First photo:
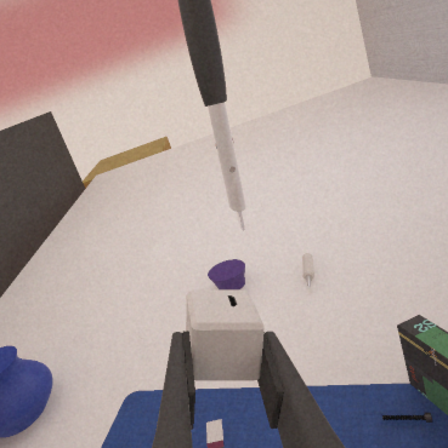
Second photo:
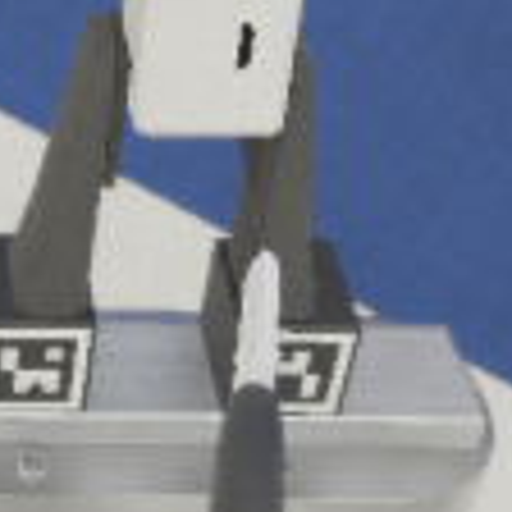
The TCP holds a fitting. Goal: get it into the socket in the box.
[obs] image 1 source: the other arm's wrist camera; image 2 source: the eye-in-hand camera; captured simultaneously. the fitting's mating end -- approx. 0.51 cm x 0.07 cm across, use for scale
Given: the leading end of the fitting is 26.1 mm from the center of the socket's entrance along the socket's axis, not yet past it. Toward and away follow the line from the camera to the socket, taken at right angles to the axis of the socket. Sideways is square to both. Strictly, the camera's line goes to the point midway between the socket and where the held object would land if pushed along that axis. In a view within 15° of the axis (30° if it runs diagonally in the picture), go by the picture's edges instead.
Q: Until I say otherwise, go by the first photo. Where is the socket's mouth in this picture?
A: (232, 300)
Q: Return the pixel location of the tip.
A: (242, 227)
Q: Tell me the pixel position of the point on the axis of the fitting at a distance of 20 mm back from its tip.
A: (223, 138)
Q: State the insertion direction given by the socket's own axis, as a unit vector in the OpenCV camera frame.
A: [0.00, 0.96, 0.29]
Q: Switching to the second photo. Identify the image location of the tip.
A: (262, 268)
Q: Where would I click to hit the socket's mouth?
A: (246, 47)
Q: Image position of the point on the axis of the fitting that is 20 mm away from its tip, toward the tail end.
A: (256, 365)
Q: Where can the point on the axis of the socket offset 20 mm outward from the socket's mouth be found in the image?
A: (285, 118)
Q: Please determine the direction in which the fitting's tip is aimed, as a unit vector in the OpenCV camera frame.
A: [0.22, -0.41, 0.88]
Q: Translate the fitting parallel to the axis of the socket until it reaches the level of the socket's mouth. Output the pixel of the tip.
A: (215, 159)
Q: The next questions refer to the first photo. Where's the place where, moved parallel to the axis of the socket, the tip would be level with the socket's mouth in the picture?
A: (235, 331)
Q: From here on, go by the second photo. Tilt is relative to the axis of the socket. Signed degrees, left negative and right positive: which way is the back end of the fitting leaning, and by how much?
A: -12°
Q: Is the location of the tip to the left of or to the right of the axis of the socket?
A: left
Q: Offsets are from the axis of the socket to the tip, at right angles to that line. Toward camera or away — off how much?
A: 11.8 mm away from the camera.
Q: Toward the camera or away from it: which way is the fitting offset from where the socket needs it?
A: Away
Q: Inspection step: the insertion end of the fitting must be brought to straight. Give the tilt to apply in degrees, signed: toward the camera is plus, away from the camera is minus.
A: 8°
